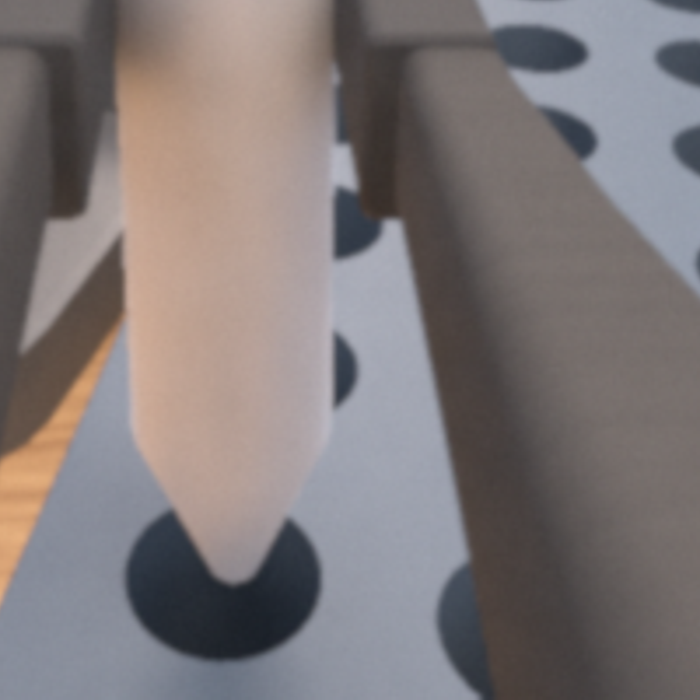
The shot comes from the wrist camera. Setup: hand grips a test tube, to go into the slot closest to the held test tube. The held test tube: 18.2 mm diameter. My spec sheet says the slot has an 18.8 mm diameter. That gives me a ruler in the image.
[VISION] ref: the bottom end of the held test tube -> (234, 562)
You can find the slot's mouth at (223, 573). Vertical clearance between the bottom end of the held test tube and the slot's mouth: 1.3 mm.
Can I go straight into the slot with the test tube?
Not yet. Swing the test tube's top 3° nearer to the camera, pivoting on its tip. Shift the test tube 1 mm to the left. Then push it straight in.

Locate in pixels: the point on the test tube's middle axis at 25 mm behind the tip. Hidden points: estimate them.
(230, 336)

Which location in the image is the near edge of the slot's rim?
(222, 662)

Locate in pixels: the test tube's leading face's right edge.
(258, 562)

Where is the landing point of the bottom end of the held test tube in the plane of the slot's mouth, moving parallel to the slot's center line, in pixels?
(234, 573)

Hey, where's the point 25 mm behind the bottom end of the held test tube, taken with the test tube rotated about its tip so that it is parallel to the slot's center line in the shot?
(234, 344)
